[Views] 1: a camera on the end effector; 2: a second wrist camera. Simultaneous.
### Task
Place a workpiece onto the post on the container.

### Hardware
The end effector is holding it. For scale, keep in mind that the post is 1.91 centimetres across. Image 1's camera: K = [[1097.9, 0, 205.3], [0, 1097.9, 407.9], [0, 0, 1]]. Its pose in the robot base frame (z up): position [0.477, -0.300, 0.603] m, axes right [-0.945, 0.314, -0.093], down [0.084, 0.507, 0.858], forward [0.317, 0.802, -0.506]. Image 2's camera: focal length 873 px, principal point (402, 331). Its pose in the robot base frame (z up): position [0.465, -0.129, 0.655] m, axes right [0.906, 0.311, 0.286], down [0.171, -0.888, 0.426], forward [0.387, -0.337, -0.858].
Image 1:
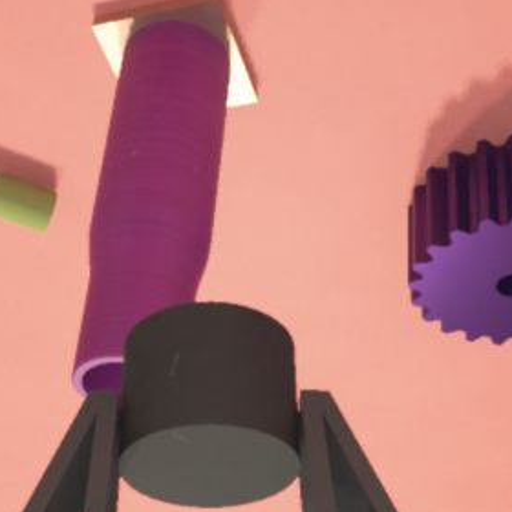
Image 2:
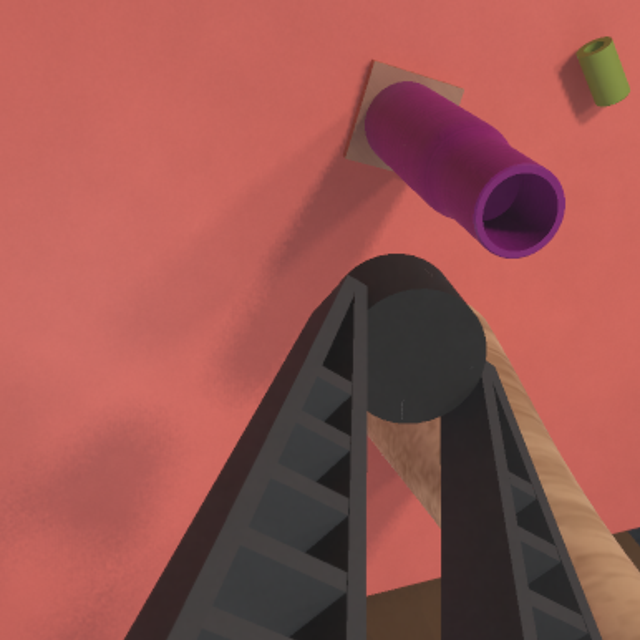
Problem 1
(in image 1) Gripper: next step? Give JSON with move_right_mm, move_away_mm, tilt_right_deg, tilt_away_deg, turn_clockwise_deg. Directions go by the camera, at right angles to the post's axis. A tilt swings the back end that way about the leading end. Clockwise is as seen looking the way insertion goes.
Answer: {"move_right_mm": -11.5, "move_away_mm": 29.5, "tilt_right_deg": -5, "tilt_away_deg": 0, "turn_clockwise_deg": 0}
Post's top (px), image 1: (127, 387)
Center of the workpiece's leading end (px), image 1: (209, 350)
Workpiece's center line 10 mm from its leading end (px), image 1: (209, 412)
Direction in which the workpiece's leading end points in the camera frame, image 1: [0.00, -0.86, 0.51]
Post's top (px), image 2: (520, 212)
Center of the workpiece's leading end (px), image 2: (392, 316)
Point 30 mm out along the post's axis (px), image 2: (595, 270)
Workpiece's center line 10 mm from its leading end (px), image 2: (404, 337)
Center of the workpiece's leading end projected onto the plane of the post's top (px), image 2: (377, 294)
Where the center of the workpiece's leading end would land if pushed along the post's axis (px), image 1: (215, 293)
